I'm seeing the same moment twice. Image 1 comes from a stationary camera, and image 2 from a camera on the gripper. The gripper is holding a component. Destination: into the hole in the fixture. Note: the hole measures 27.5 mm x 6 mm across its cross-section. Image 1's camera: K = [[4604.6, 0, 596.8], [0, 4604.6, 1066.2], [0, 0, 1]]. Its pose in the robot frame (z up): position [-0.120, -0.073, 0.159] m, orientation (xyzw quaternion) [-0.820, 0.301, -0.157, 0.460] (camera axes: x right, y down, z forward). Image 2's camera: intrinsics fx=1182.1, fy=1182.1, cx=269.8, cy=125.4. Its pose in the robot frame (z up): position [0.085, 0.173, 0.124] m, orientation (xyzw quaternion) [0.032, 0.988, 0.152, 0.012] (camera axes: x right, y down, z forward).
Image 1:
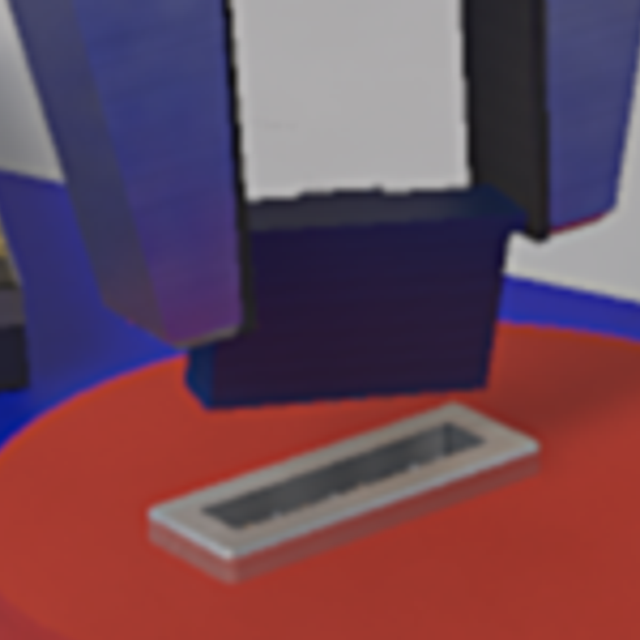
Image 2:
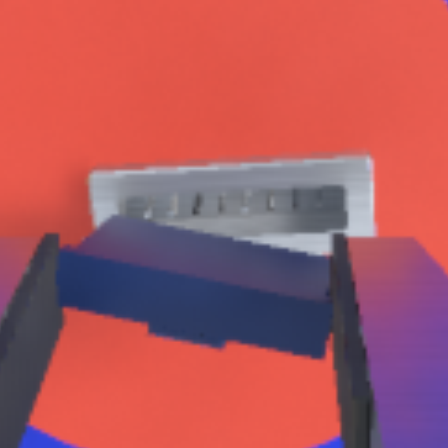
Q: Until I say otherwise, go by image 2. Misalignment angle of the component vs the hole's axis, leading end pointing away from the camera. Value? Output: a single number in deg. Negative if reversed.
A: 7
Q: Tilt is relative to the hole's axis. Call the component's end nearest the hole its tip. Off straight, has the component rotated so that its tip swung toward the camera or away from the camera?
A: Away from the camera
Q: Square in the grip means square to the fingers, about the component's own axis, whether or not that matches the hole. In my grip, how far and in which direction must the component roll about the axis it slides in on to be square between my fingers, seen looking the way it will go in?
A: 9° counterclockwise
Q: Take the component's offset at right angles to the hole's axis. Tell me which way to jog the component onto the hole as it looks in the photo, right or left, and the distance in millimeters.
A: Right, 0.8 millimeters
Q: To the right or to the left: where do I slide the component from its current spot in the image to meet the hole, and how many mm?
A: To the right, 0.8 mm
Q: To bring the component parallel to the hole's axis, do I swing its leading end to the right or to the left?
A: left
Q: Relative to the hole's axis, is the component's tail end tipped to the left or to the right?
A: left
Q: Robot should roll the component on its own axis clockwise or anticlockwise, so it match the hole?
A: anticlockwise
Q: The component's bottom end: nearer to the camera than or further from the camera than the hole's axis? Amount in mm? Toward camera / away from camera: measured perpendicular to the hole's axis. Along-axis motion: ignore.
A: 2.7 mm further
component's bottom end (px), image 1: [336, 388]
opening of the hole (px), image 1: [346, 475]
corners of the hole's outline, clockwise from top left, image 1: [196, 509], [449, 421], [491, 441], [237, 531]
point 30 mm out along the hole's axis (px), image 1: [328, 144]
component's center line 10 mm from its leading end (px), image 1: [351, 282]
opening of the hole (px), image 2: [232, 214]
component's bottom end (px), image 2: [220, 258]
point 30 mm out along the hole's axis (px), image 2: [218, 331]
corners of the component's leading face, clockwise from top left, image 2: [110, 213], [339, 258], [331, 303], [104, 258]
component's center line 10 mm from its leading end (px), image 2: [203, 284]
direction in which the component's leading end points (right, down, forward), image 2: [0.13, -0.17, 0.98]
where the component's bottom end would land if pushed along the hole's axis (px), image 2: [223, 234]
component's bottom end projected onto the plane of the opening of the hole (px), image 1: [340, 462]
